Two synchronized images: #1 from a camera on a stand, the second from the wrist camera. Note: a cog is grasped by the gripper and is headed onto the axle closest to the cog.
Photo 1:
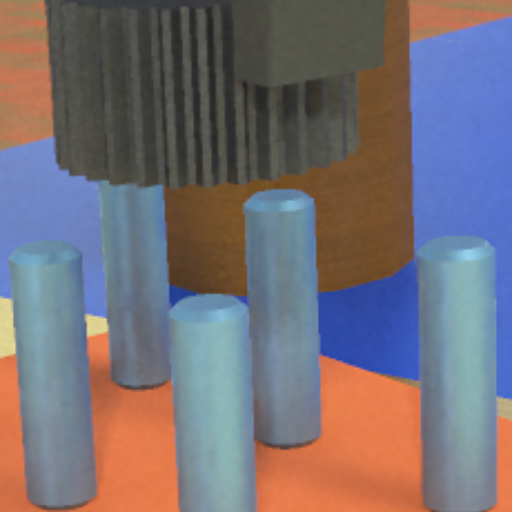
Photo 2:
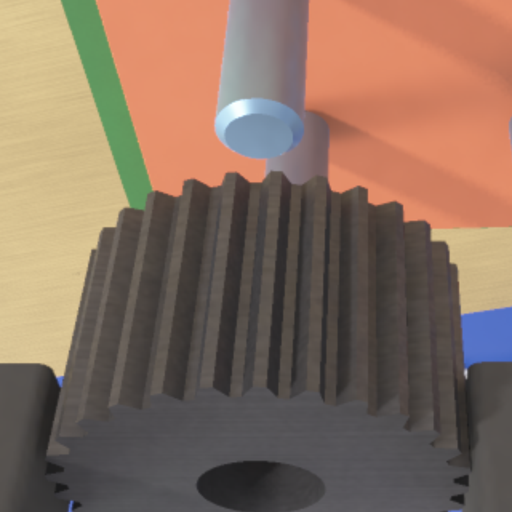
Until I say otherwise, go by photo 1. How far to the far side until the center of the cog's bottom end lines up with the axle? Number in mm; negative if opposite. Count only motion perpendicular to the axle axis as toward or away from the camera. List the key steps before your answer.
Photo 1: leading end at [206, 151], axle at [207, 302]
Photo 2: leading end at [275, 287], axle at [258, 136]
Let g be the gap along the axis, d the offset away from photo 1's camera, and s the offset to the right in photo 1
s ≈ 0.8 mm
In photo 1 it looks 21.2 mm out along the axis: 0.96 g + 0.27 d = 21.2
In photo 2 it looks 3.4 mm across the axis (right is positive): 0.91 d - 0.41 s = 3.4
Solving: g = 20.9 mm, d = 4.1 mm
Final answer: -4.1
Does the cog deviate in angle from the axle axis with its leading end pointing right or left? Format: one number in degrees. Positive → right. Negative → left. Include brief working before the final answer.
Leading end at [206, 151]
20 mm back along its center line: [200, 9]
If it were straight, that would be at [199, 9]
The difference has a component of 0.9 px right
At about 7.28 px/mm, that's 0.9 / 7.28 = 0.1 mm
Its rear end leans asin(0.1 / 20) = 0° that way
Final answer: 0
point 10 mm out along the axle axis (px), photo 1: [204, 233]
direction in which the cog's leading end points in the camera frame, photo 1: [0.08, 0.93, 0.35]
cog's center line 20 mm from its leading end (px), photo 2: [263, 451]
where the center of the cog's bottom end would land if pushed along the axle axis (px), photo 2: [283, 151]
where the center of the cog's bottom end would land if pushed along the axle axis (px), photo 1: [213, 294]
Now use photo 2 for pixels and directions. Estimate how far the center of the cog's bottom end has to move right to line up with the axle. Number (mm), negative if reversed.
-3.3
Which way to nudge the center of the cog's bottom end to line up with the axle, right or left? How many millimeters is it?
left, 3.3 mm
